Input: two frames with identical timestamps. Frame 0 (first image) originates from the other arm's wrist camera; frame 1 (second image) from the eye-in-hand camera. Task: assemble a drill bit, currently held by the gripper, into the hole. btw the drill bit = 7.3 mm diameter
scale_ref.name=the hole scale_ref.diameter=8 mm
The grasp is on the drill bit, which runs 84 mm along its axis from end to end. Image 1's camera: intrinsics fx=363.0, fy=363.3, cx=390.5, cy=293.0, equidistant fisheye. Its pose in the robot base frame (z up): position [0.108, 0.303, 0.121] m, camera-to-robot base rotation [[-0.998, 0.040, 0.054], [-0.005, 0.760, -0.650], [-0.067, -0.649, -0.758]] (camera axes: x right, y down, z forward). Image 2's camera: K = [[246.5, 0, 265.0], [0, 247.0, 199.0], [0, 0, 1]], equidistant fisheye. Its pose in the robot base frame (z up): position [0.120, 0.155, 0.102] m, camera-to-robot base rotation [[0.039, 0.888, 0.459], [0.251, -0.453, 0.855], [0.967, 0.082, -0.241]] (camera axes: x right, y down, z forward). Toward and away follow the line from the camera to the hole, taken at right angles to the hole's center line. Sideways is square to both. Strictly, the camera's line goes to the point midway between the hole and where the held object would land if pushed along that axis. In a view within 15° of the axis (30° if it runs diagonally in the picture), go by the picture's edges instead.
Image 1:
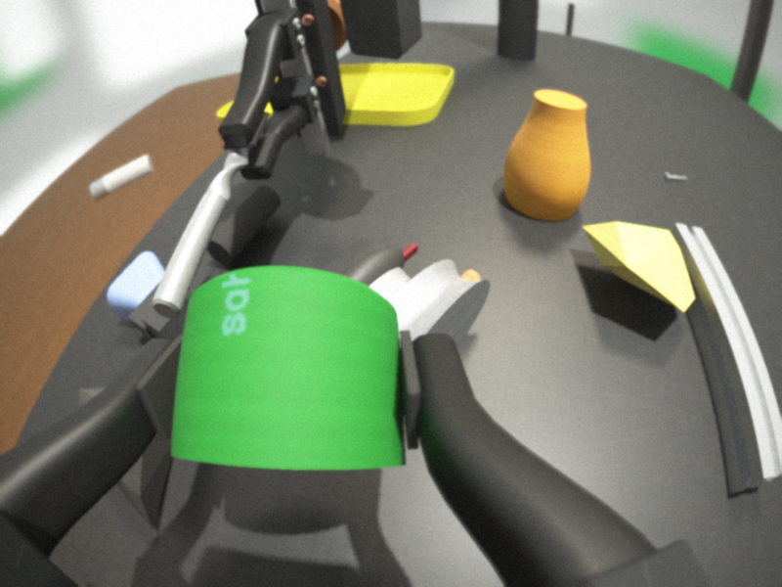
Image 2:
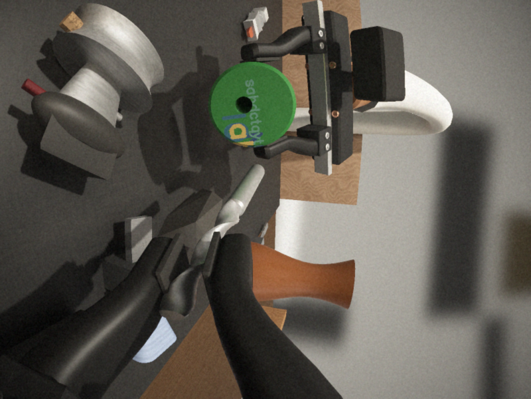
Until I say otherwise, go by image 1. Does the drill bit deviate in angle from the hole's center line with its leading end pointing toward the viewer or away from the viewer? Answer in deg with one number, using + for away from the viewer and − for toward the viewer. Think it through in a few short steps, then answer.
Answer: Leading end at [165, 311]
50 mm back along its center line: [229, 175]
If it were straight, that would be at [211, 151]
The difference has a component of 17.2 px away from the viewer
At about 2.28 px/mm, that's 17.2 / 2.28 = 7.5 mm
Its tail end leans asin(7.5 / 50) = 9° that way, so its leading end points toward the viewer
So: -9

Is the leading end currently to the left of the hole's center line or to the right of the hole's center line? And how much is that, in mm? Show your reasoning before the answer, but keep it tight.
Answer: Leading end at [165, 311], hole at [301, 321]
Gap along the axis ≈ 2.0 mm
Pushed straight in, it lands at [163, 319]
Its miss has a component of 138.1 px to the left
Scale that way ≈ 4.66 px/mm
Offset = 138.1 / 4.66 = 29.6 mm
So: Left, 29.6 mm

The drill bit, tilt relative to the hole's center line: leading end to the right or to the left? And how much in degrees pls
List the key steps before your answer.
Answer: Leading end at [165, 311]
50 mm back along its center line: [229, 175]
If it were straight, that would be at [211, 151]
The difference has a component of 21.0 px to the right
At about 3.18 px/mm, that's 21.0 / 3.18 = 6.6 mm
Its tail end leans asin(6.6 / 50) = 8° that way, so its leading end points to the left
So: Left, 8 degrees

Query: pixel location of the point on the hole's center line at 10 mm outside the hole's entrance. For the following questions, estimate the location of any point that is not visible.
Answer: [304, 277]

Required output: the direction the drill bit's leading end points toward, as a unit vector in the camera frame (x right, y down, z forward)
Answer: [-0.01, 0.80, -0.60]

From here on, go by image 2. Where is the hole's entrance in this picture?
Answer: [243, 105]

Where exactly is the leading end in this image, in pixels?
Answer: [257, 170]

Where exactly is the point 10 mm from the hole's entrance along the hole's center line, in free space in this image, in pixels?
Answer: [241, 108]

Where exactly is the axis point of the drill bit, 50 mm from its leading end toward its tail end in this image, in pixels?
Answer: [222, 228]

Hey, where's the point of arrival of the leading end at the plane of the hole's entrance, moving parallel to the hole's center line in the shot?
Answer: [257, 169]

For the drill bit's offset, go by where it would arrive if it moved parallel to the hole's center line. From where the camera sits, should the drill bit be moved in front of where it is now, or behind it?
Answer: in front
